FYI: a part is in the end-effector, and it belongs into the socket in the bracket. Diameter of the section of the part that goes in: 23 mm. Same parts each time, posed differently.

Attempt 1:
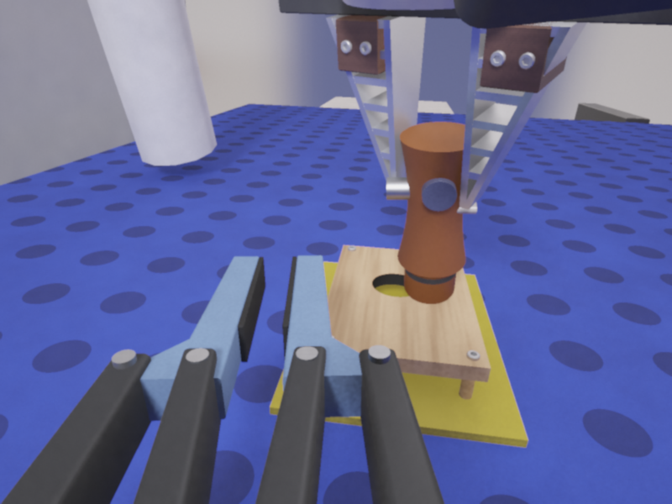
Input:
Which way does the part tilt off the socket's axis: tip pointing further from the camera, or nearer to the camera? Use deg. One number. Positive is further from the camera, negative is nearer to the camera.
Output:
11.7

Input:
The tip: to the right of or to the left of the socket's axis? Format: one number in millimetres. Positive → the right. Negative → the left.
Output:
15

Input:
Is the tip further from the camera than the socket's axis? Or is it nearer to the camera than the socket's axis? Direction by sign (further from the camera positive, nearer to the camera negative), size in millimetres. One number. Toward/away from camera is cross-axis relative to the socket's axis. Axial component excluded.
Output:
-4

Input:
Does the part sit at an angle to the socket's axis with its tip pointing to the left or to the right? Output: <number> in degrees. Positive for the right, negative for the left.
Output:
3.2

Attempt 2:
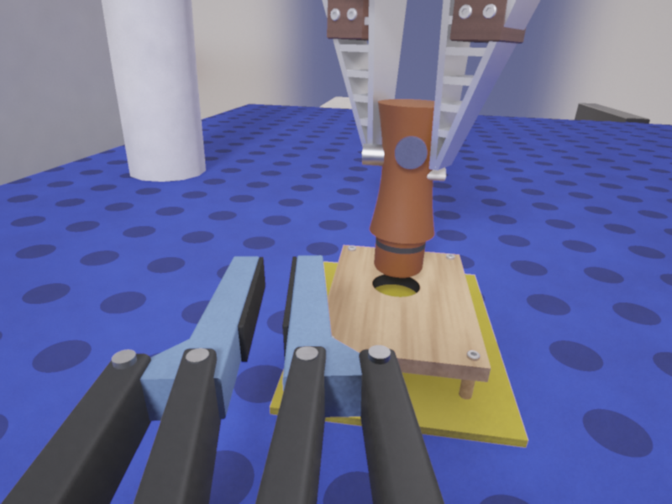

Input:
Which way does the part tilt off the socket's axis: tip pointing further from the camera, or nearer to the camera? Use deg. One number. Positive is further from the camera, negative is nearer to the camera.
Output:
0.0

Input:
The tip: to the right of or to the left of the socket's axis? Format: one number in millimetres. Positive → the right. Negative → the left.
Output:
0

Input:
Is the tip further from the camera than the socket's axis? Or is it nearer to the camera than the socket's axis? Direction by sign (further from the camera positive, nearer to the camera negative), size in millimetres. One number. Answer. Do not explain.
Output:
0

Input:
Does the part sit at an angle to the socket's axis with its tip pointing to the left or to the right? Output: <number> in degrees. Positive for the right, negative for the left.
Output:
0.0

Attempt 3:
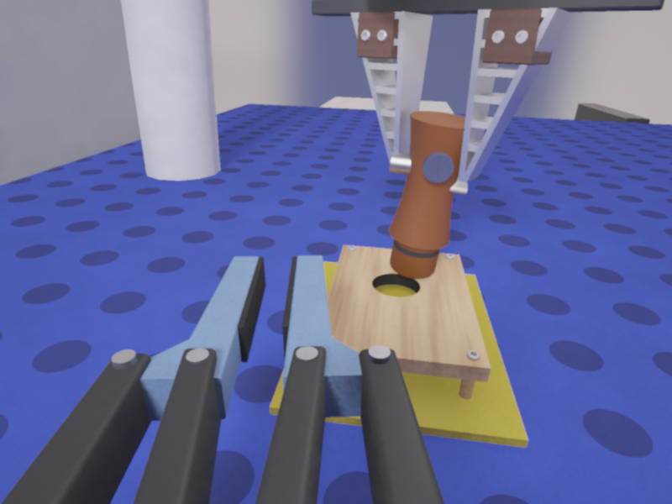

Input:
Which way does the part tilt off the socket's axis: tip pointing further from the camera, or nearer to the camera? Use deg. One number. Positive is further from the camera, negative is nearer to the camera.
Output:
3.5

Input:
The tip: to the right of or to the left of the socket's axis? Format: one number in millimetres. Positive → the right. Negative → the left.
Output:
7

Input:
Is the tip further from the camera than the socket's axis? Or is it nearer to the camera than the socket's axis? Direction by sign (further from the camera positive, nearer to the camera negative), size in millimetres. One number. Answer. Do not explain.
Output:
14

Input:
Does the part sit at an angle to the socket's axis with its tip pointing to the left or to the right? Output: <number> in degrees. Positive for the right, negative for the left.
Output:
-5.1

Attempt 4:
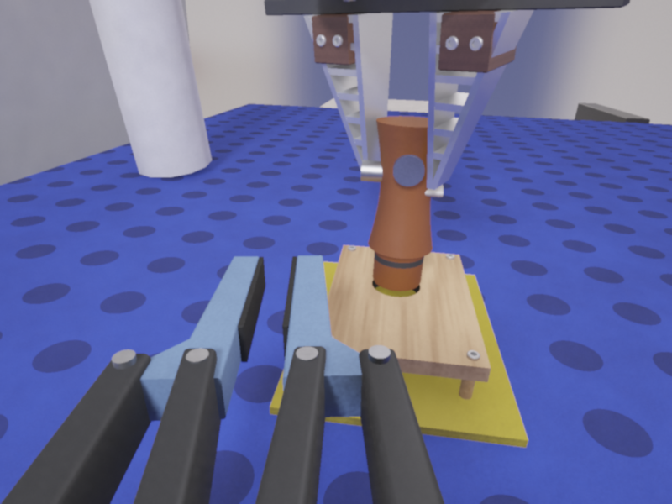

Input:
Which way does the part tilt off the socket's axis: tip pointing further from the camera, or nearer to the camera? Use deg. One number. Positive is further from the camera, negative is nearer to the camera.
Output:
0.0

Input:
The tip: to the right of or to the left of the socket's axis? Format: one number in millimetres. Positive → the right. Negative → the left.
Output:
0

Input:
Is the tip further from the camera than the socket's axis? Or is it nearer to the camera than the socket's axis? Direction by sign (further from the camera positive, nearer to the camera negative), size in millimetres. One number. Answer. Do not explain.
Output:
0

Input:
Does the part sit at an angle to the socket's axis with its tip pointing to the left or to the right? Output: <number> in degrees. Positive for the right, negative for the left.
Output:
0.0

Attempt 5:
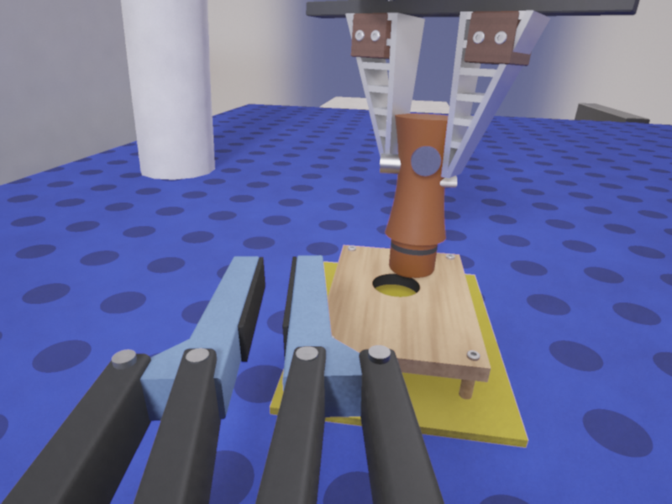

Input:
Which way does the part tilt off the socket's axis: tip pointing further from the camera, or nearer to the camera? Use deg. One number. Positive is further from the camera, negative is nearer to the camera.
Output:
-2.6

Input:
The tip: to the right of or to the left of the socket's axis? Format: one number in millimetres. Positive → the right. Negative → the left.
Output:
7

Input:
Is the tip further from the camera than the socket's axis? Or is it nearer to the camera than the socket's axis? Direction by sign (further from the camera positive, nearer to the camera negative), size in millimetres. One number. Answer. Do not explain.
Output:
14

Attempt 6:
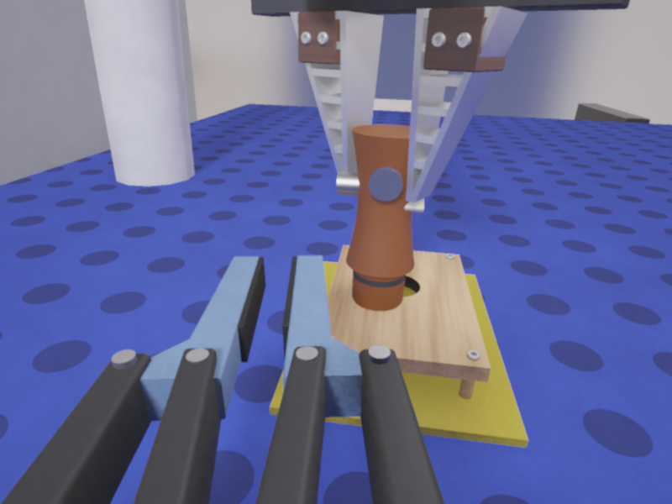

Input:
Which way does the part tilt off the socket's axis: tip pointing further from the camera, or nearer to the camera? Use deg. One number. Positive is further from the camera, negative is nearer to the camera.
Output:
0.0

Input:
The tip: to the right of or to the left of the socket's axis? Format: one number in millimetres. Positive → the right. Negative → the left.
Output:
-8

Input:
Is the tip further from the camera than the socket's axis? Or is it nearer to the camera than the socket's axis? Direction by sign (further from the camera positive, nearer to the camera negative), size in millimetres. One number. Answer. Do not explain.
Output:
-16

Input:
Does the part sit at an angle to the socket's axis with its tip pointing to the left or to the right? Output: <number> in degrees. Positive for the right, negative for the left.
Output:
0.0
